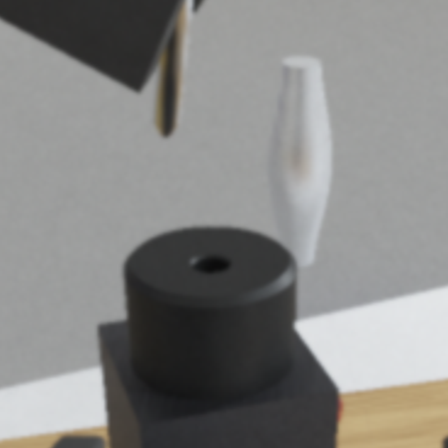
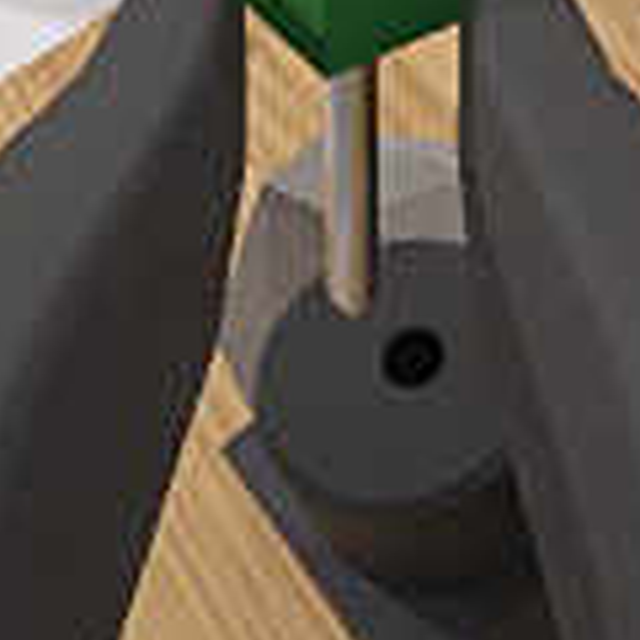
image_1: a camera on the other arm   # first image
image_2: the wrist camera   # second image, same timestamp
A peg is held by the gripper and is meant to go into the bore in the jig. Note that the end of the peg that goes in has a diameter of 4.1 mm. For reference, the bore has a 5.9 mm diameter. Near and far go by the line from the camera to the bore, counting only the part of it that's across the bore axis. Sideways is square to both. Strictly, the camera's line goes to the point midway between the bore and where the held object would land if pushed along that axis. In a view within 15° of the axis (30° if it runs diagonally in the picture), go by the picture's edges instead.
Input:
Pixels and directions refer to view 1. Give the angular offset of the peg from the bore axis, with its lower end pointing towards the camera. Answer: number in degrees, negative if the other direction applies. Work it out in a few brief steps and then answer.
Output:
If it were straight, the peg would be seen about 71° from end-on
It's seen about 52° from end-on
Its top leans 71 - 52 = 19° closer to the camera, so its lower end points farther from the camera
So: -19
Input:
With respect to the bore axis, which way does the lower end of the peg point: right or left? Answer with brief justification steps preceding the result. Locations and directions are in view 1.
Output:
Lower end at (165, 133)
10 mm back along its center line: (170, 76)
If it were straight, that would be at (161, 65)
The difference has a component of 8.3 px right
At about 7.02 px/mm, that's 8.3 / 7.02 = 1.2 mm
Its top leans asin(1.2 / 10) = 7° that way, so its lower end points left
So: Left
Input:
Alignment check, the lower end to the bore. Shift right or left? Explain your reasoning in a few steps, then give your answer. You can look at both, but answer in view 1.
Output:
Lower end at (165, 133), bore at (210, 263)
Gap along the axis ≈ 20.6 mm
Pushed straight in, it lands at (171, 257)
Its miss has a component of 39.2 px left
Scale that way ≈ 6.27 px/mm
Offset = 39.2 / 6.27 = 6.3 mm
So: Right
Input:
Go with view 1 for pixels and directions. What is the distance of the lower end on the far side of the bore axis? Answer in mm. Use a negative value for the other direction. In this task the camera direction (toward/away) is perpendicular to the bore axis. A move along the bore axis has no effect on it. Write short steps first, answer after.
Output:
View 1: lower end at (165, 133), bore at (210, 263)
View 2: lower end at (353, 307), bore at (413, 356)
Let g be the gap along the axis, d the offset away from view 1's camera, and s the offset to the right in view 1
s ≈ -6.3 mm
In view 1 it looks 19.6 mm out along the axis: 0.9 g + 0.44 d + 0.01 s = 19.6
In view 2 it looks -2.6 mm across the axis (right is positive): -1.0 d = -2.6
Solving: g = 20.6 mm, d = 2.6 mm
So: 2.6
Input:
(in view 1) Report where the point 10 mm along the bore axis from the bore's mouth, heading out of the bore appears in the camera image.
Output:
(209, 205)
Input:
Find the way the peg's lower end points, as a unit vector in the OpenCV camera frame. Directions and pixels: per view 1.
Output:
[-0.16, 0.60, 0.78]
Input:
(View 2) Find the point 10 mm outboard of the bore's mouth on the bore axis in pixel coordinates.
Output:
(386, 300)
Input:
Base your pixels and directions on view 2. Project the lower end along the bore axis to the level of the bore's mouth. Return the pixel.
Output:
(413, 425)
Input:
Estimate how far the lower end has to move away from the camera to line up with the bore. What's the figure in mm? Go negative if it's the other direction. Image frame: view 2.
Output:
6.2
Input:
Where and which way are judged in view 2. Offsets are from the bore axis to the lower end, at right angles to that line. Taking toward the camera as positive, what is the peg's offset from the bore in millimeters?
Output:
6.2 mm
